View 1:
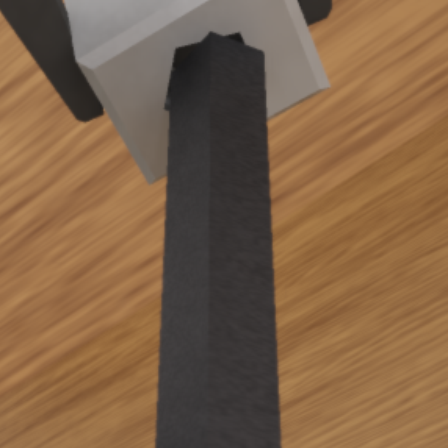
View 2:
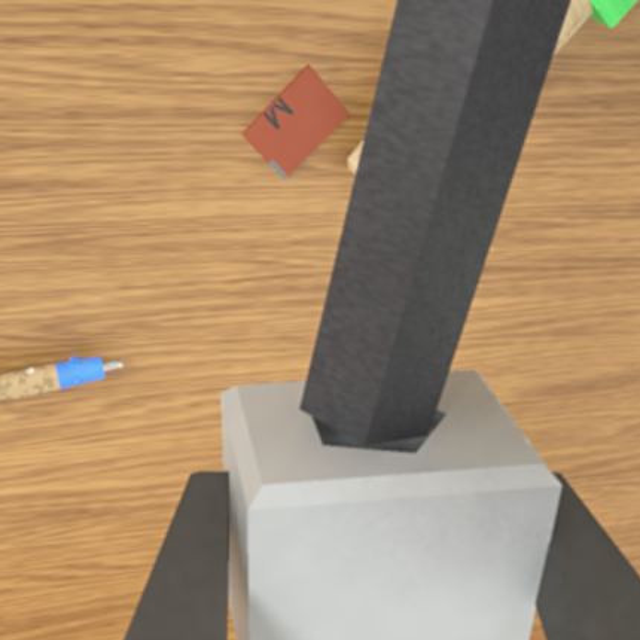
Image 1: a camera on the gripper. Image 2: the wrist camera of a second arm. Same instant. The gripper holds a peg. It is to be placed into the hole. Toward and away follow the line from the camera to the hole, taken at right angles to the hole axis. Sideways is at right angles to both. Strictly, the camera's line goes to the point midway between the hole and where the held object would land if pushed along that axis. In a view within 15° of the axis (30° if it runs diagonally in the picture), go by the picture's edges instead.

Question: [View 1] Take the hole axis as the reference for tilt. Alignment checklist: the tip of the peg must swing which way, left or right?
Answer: left

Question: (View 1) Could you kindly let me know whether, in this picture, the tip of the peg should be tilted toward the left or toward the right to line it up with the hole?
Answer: The tip should be tilted toward the left.

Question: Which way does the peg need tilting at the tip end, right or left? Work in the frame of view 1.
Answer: Left

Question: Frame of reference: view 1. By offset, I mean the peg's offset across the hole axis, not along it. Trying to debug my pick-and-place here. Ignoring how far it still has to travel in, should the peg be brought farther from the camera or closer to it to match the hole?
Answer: Farther

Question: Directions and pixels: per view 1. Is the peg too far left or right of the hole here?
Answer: right
